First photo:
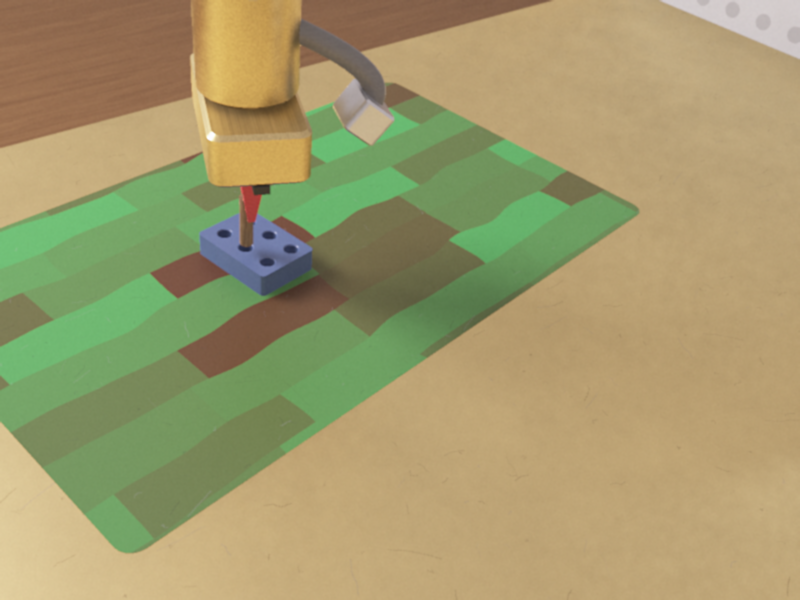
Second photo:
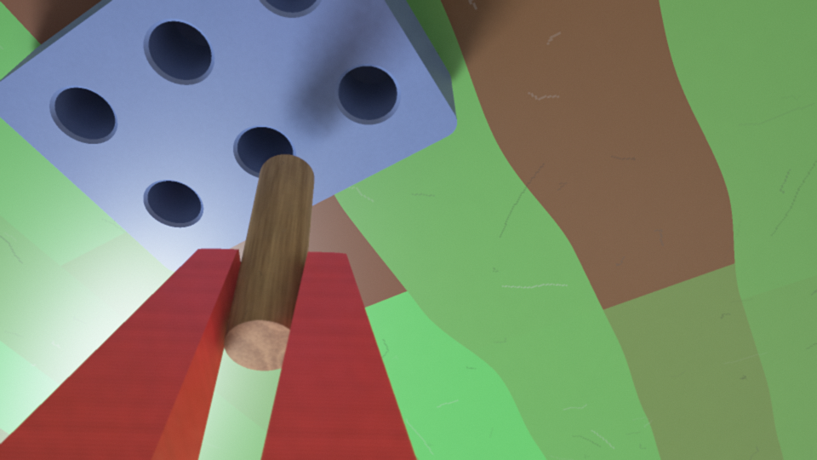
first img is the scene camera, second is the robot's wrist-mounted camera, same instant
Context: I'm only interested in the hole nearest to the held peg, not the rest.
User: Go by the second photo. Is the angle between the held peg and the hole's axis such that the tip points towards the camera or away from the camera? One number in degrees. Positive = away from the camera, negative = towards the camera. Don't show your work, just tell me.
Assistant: 1
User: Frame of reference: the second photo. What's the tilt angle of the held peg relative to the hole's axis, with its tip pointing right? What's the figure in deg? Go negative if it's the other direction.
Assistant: -3
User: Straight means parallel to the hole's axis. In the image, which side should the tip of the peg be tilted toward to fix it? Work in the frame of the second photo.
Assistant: Right
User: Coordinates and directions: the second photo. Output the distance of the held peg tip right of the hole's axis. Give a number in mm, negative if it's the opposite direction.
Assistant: 4.9
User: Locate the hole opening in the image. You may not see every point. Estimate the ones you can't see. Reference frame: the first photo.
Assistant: (245, 247)
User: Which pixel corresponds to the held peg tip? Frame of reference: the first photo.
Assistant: (246, 242)
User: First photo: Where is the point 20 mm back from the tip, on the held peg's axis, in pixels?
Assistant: (246, 219)
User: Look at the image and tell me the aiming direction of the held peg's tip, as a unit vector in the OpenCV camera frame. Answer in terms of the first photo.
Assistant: [-0.11, 0.73, 0.67]
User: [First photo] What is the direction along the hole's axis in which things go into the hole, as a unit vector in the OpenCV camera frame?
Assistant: [-0.09, 0.77, 0.63]
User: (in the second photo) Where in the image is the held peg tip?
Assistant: (287, 177)
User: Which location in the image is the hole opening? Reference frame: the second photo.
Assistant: (264, 153)
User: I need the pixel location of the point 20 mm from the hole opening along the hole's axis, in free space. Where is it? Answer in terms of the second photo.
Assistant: (243, 220)
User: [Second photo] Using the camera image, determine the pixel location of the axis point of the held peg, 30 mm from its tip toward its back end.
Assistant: (268, 301)
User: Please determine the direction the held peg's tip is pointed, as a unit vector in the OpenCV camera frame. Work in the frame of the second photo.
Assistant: [-0.06, -0.61, 0.79]
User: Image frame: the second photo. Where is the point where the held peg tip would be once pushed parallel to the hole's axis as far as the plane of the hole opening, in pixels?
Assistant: (293, 154)
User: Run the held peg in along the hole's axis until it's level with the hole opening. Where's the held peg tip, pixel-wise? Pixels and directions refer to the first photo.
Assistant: (246, 251)
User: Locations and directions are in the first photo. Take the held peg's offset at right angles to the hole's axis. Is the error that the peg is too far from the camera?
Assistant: No
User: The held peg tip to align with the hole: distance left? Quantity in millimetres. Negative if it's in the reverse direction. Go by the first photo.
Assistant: 0.7
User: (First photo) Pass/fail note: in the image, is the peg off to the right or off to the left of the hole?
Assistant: Off to the right
